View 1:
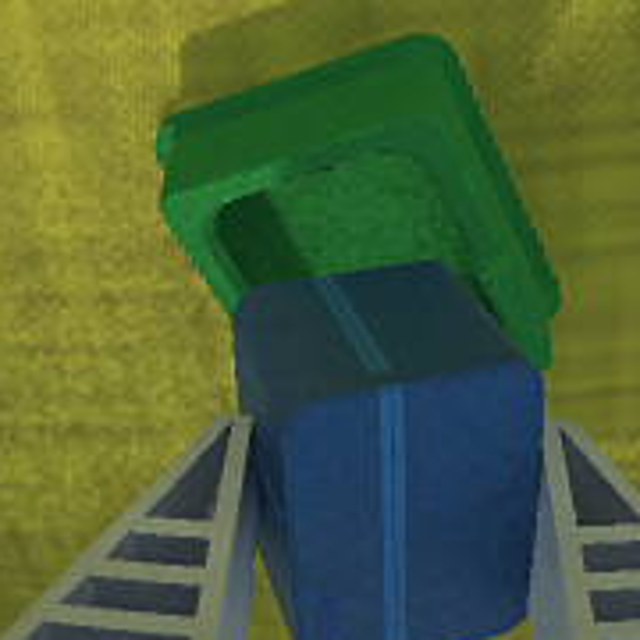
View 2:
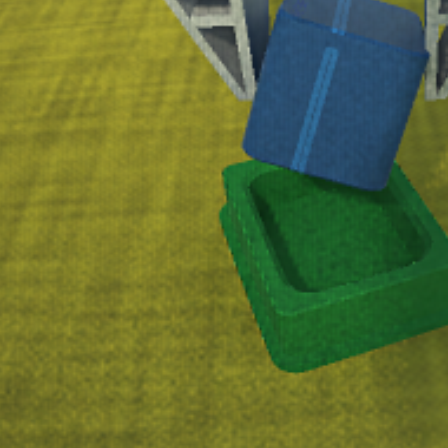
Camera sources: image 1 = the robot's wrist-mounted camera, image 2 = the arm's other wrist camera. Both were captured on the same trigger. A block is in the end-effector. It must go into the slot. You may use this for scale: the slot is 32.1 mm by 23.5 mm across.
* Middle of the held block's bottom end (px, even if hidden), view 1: [349, 407]
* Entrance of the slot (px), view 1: [364, 293]
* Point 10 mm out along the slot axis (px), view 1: [362, 360]
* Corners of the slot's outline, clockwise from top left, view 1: [198, 215], [412, 149], [517, 359], [324, 411]
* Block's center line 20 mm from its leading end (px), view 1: [415, 525]
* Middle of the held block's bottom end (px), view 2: [318, 139]
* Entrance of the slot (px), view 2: [332, 210]
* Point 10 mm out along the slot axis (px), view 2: [328, 164]
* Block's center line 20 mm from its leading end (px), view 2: [355, 19]
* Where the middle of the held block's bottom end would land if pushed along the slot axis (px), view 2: [325, 214]
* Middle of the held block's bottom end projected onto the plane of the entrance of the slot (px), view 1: [353, 299]

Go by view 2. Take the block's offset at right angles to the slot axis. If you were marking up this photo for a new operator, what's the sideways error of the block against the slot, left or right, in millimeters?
Left, 1 mm

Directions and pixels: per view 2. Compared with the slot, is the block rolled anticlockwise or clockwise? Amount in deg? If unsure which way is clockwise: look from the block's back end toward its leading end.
Clockwise, 23 degrees

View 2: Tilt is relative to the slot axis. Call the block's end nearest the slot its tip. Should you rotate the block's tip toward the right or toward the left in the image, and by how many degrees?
Toward the right, 20°

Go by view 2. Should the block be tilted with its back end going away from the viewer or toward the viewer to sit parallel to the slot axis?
Toward

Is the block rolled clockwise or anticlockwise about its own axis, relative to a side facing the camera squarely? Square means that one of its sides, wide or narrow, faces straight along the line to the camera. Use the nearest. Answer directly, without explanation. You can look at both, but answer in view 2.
Anticlockwise

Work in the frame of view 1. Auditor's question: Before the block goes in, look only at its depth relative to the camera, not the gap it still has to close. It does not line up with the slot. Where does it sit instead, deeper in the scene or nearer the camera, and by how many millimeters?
Deeper in the scene, 1 mm

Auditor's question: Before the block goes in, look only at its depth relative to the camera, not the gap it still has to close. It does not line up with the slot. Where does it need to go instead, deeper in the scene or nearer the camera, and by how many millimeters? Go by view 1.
Nearer the camera, 1 mm
